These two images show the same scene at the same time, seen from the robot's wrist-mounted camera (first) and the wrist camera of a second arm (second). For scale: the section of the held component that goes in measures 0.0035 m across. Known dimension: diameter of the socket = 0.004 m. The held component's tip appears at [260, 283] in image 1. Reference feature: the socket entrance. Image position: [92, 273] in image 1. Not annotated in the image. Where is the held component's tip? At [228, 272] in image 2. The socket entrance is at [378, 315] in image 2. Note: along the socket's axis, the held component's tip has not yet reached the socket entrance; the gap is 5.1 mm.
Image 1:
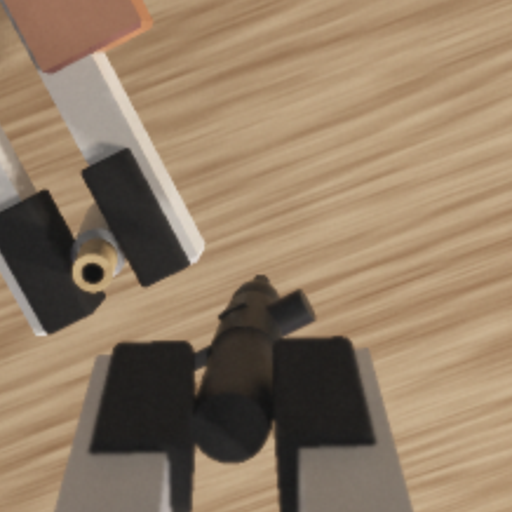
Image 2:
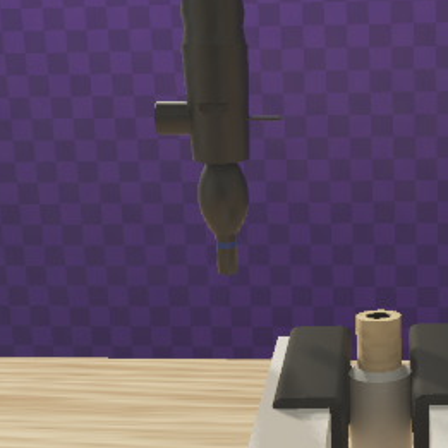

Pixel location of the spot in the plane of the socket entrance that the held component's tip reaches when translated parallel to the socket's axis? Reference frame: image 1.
[260, 272]
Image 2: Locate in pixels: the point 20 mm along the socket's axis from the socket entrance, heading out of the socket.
[375, 193]
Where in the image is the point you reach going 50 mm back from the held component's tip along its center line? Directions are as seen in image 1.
[238, 390]
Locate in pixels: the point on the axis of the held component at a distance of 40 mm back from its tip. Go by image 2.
[214, 40]
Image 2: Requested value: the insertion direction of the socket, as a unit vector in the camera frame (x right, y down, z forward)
[0.01, 0.99, 0.16]
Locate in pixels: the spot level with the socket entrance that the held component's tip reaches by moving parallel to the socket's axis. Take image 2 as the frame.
[229, 300]
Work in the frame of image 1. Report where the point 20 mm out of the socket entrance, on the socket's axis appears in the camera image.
[77, 319]
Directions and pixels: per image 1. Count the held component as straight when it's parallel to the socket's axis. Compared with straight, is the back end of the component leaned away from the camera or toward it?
Toward the camera
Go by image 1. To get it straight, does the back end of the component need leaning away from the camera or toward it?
Away from the camera
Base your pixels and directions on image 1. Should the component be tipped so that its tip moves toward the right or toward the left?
Its tip should move toward the left.
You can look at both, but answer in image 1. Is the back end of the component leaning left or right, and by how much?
Left, 6°
